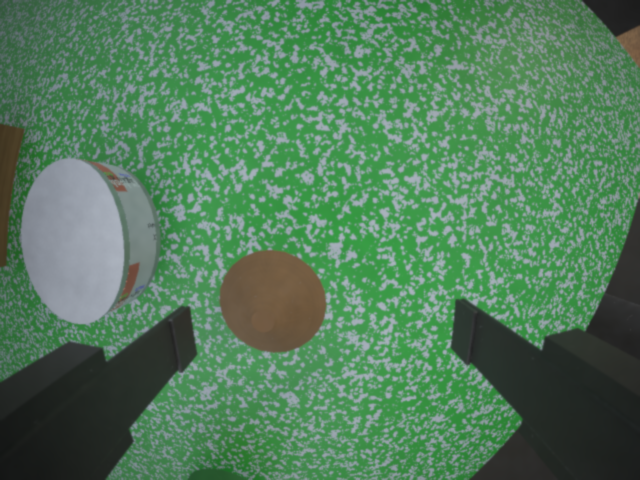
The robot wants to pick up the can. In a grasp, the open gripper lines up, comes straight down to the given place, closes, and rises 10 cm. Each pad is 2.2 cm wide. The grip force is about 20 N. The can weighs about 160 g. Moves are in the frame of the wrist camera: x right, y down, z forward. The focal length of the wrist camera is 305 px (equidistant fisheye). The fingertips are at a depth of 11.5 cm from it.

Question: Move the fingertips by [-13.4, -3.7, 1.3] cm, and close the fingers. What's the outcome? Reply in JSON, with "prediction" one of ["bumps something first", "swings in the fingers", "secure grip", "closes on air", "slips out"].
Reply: {"prediction": "secure grip"}

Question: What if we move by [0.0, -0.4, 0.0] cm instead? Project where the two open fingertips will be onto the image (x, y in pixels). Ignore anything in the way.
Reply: [193, 320] and [453, 313]
